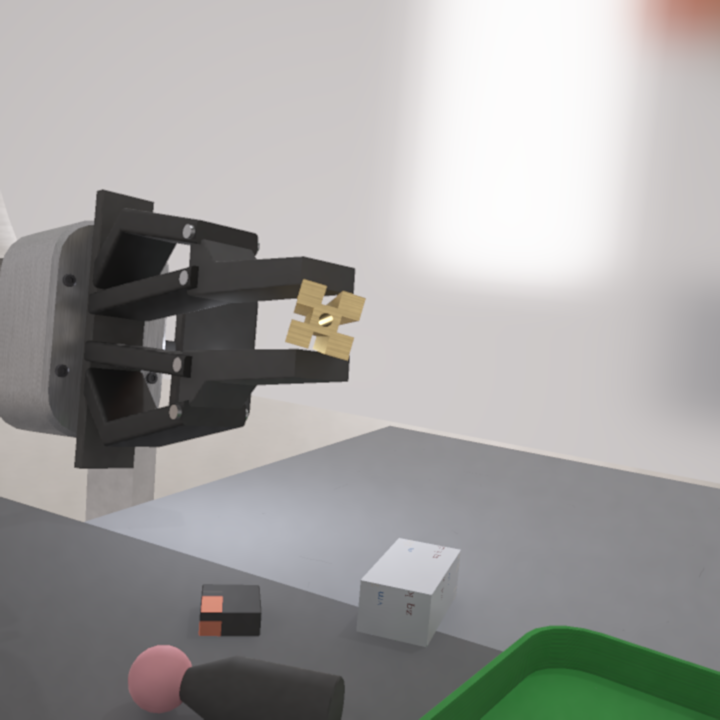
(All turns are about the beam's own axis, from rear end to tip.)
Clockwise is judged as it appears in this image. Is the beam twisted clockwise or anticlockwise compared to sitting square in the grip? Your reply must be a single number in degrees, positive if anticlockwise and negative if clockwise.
-12.5
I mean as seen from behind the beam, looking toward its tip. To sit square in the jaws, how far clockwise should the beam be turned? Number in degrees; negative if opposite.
12.5
